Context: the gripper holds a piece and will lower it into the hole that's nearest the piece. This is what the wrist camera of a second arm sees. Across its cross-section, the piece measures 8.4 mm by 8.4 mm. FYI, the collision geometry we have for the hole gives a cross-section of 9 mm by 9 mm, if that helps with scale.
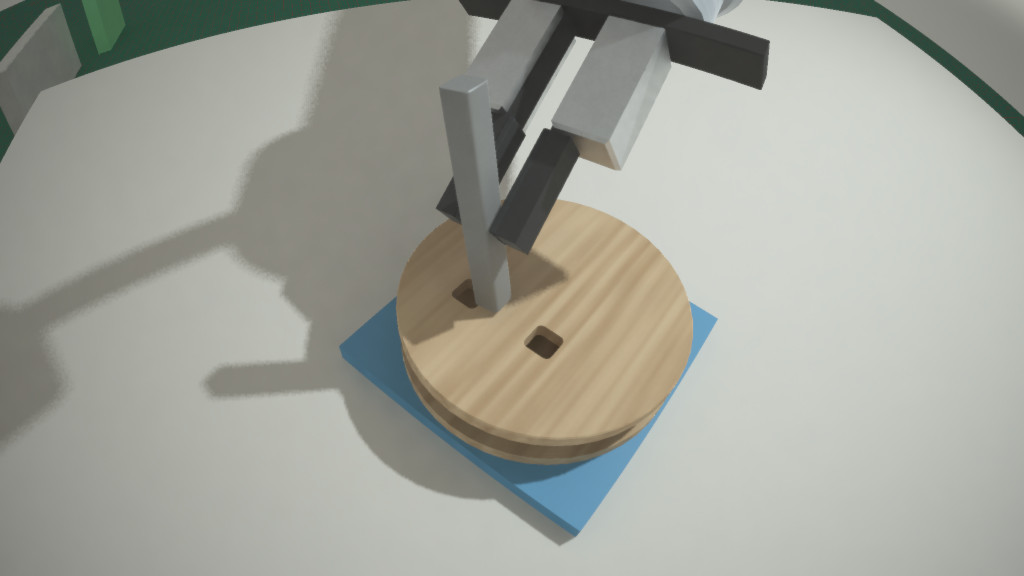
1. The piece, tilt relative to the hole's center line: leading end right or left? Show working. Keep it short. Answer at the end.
Leading end at x=493, y=300
50 mm back along its center line: x=472, y=150
If it were straight, that would be at x=505, y=162
The difference has a component of 34.5 px left
At about 4.41 px/mm, that's 34.5 / 4.41 = 7.8 mm
Its rear end leans asin(7.8 / 50) = 9° that way, so its leading end points right
Answer: right
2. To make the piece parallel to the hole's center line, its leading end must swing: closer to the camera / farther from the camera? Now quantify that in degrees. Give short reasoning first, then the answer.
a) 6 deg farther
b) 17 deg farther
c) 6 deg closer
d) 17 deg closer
If it were straight, the piece would be seen about 38° from end-on
It's seen about 44° from end-on
Its rear end leans 44 - 38 = 6° farther from the camera, so its leading end points closer to the camera
Answer: a
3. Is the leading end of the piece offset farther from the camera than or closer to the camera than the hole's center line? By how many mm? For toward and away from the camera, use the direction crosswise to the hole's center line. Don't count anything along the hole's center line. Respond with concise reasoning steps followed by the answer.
Leading end at x=493, y=300, hole at x=470, y=293
Gap along the axis ≈ 1.0 mm
Pushed straight in, it lands at x=493, y=302
Its miss has a component of 7.4 px closer to the camera
Scale that way ≈ 2.69 px/mm
Offset = 7.4 / 2.69 = 2.8 mm
Answer: 2.8 mm closer
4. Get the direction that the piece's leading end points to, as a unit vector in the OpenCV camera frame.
[0.08, 0.70, 0.71]
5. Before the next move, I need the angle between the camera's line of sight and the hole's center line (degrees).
38
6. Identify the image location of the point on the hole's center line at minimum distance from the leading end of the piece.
x=470, y=291
